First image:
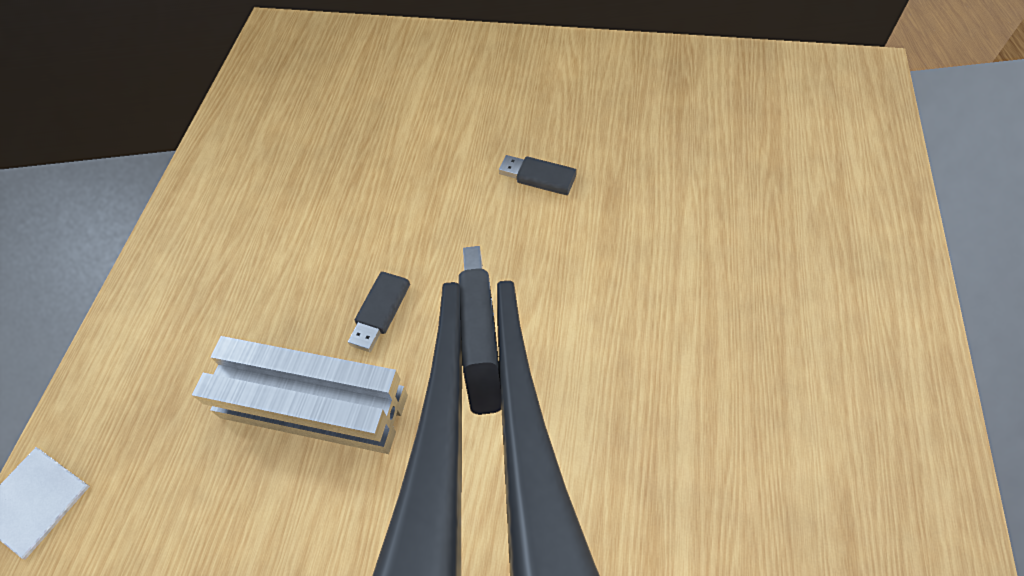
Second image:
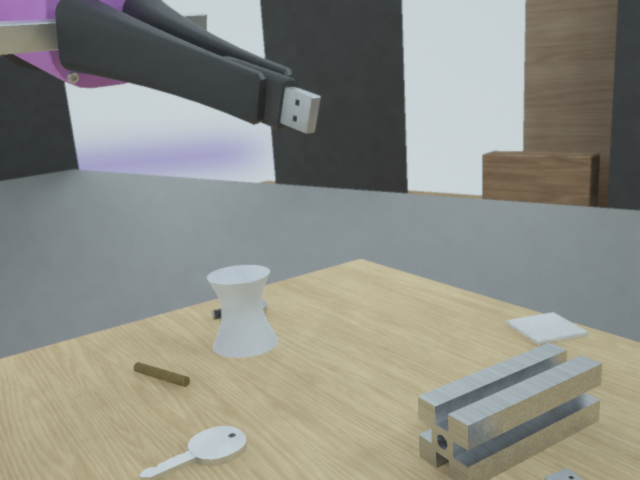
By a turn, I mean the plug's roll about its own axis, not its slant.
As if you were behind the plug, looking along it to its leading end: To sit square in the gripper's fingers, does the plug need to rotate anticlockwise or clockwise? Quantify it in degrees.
clockwise, 5°
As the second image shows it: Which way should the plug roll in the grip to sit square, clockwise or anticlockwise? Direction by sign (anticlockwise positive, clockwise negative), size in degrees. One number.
5
